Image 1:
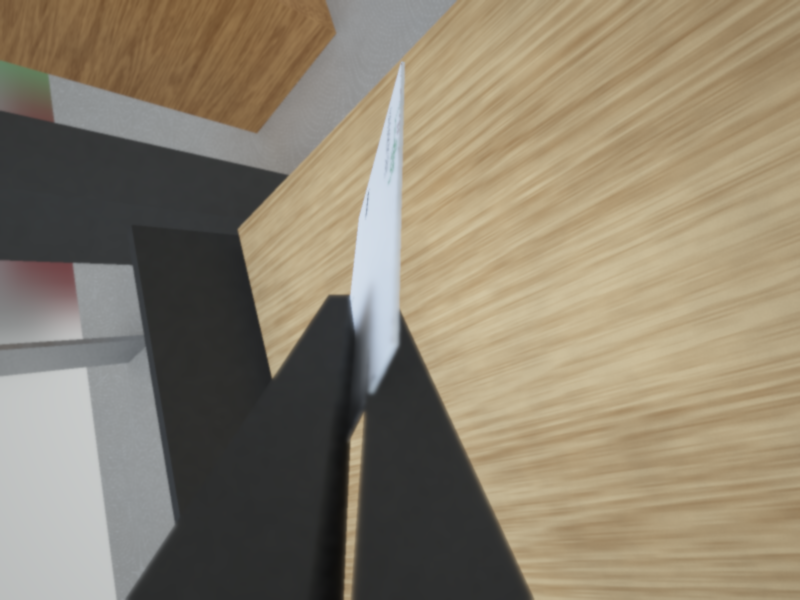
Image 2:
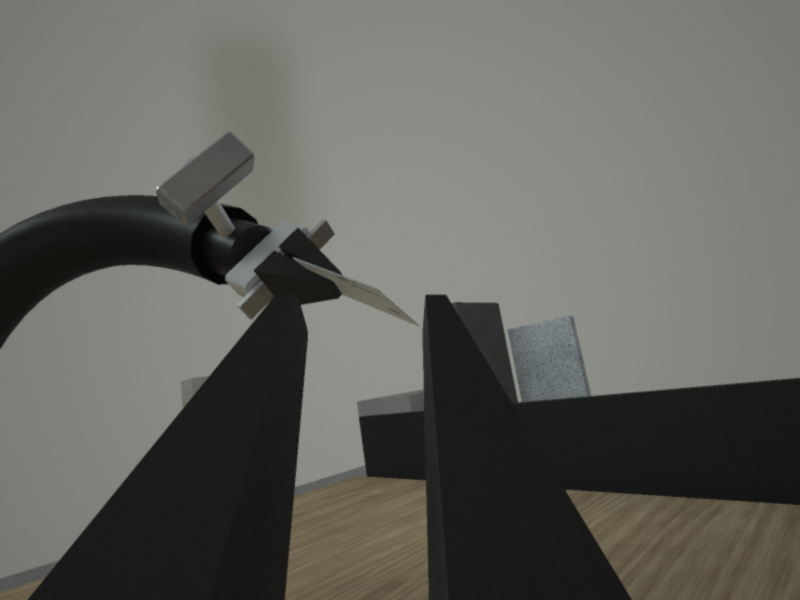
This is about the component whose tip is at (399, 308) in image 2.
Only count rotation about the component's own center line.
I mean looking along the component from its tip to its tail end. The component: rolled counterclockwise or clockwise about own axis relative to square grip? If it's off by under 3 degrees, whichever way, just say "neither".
Counterclockwise
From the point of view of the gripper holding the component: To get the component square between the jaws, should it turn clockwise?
No
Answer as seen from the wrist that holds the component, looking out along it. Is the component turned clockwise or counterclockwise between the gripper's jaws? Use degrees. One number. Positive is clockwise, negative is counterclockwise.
15
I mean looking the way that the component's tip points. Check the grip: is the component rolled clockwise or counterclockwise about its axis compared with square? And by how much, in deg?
Clockwise, 15 degrees
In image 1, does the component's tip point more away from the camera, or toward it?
Away
